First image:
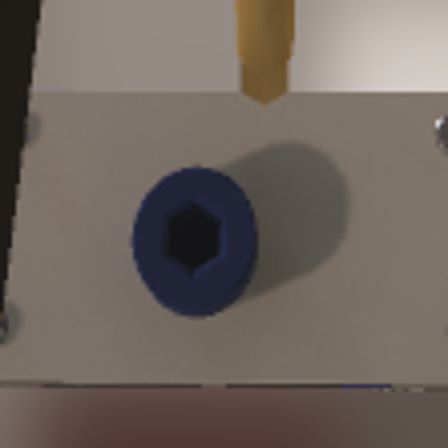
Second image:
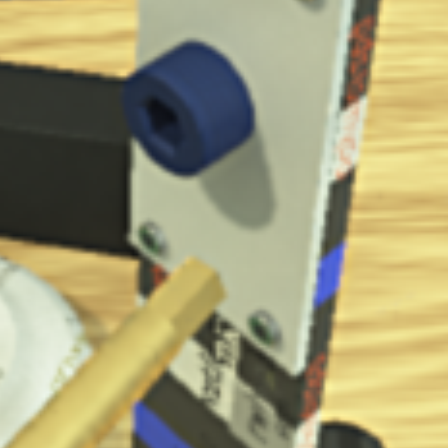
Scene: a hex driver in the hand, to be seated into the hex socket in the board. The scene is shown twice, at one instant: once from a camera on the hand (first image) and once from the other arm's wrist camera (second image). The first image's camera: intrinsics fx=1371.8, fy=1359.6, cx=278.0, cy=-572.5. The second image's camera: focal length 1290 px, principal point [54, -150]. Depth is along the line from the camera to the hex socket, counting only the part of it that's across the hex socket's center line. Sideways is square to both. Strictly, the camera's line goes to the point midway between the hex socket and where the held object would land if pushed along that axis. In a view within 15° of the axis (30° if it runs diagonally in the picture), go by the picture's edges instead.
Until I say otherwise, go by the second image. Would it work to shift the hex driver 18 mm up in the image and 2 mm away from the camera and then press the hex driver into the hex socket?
Not yet. Tilt the hex driver's tail end 8° up in the image and 4° away from the camera, pivoting on its tip. Then make that move, and slide it straight in.
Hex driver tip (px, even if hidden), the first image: [264, 78]
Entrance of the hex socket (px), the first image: [194, 235]
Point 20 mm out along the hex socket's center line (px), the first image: [184, 208]
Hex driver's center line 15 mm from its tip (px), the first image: [264, 26]
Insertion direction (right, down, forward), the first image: [0.01, 0.62, 0.78]
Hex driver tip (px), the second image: [204, 278]
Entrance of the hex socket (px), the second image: [161, 125]
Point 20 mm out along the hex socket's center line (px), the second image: [44, 198]
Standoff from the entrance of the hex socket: 8 mm
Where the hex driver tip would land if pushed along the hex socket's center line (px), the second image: [251, 243]
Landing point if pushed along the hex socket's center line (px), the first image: [265, 94]
